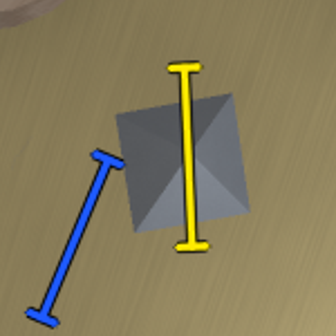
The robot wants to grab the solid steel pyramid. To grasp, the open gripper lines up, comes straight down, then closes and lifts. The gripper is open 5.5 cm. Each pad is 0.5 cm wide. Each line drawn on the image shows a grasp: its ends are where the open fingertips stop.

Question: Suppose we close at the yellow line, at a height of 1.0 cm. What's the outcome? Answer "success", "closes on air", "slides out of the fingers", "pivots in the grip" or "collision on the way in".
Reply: slides out of the fingers
